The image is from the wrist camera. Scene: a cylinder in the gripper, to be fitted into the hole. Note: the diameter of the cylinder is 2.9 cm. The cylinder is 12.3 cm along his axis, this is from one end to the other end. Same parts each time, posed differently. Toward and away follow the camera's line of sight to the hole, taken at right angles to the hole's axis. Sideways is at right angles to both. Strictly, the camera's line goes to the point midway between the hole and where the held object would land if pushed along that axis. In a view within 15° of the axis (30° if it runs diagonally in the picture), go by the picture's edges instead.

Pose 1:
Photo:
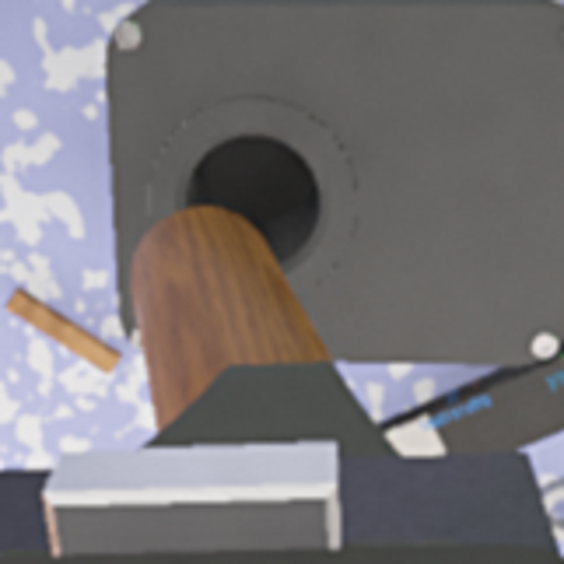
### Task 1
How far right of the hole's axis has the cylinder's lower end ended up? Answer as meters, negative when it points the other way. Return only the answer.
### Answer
-0.0064

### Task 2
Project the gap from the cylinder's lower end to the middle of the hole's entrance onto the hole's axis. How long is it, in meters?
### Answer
Can't tell exactly when looking along the axis: roughly 0.0150 to 0.0440 m. A side view would settle it.

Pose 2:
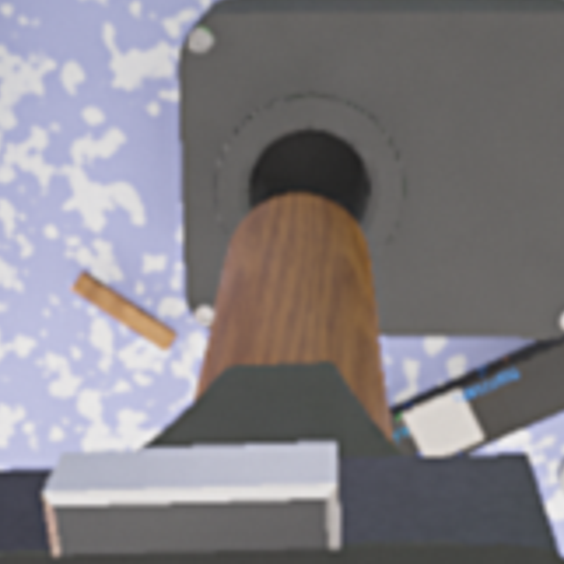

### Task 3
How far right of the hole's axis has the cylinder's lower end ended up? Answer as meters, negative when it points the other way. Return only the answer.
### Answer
-0.0017

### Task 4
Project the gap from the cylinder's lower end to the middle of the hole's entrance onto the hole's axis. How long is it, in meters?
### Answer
Can't tell exactly when looking along the axis: roughly 0.0420 to 0.0740 m. A side view would settle it.

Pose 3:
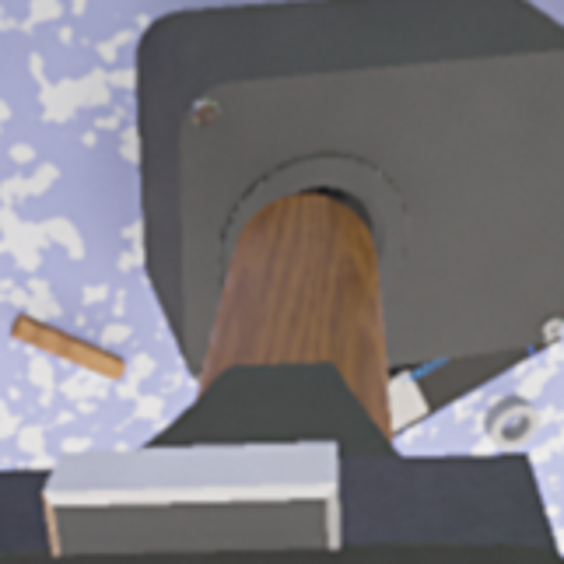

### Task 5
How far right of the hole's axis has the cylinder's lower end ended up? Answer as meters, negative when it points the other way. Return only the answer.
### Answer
-0.0038

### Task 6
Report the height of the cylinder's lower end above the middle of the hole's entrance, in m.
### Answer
0.0314 m
